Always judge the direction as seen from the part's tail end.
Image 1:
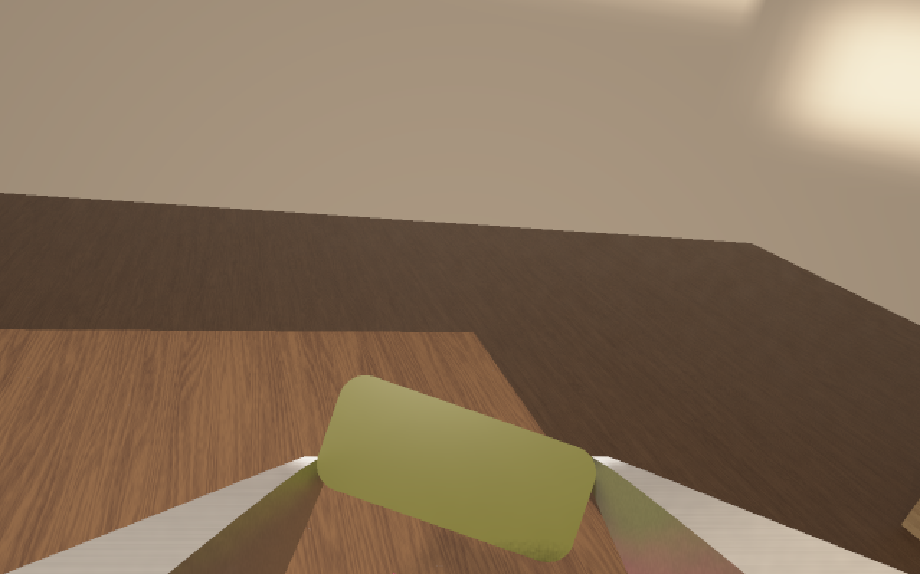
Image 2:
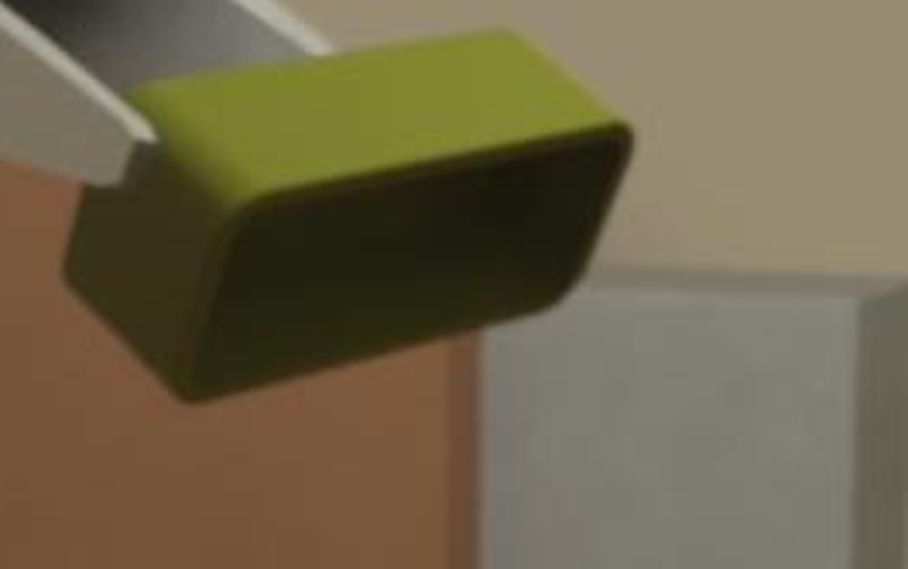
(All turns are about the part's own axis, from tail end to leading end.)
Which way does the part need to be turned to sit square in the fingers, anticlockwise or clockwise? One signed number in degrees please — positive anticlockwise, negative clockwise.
19.1
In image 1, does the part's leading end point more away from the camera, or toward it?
Away
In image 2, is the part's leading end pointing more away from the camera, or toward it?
Toward
